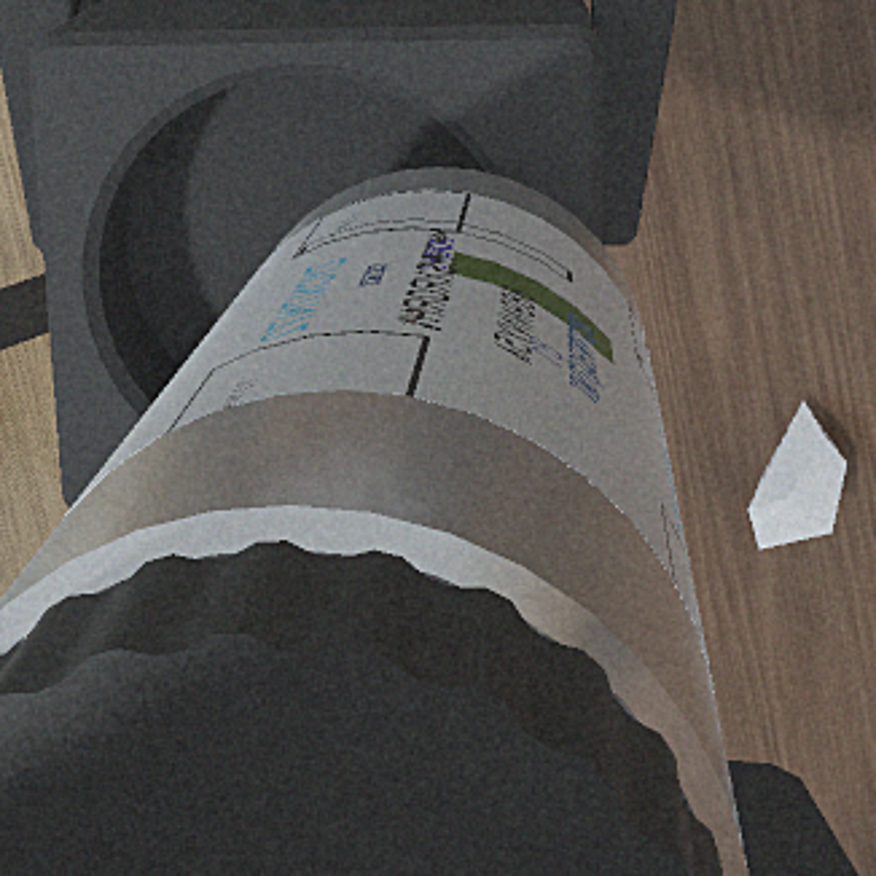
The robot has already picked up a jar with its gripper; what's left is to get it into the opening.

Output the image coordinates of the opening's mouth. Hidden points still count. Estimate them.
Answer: (306, 284)
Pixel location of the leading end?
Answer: (443, 365)
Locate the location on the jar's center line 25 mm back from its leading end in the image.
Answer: (428, 425)
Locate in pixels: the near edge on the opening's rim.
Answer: (346, 82)
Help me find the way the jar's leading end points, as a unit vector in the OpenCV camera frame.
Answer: [0.06, -0.13, 0.99]
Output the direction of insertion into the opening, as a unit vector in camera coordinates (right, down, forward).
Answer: [0.01, -0.20, 0.98]
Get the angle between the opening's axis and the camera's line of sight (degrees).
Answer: 20
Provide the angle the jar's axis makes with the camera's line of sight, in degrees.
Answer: 18
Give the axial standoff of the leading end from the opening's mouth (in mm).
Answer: 9.1
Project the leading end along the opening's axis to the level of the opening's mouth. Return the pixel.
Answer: (445, 341)
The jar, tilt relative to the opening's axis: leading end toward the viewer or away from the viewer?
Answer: Away
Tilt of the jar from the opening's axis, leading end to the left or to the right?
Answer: Right
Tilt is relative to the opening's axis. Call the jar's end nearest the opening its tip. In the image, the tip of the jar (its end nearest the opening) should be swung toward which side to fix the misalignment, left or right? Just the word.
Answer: left
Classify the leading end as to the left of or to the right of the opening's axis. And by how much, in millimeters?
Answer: 21.9 mm right
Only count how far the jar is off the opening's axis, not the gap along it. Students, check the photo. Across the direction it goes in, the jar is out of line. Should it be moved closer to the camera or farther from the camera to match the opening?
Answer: Closer
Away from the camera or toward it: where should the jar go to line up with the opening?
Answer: Toward it
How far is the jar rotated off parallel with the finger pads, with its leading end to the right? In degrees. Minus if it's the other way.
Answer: +5
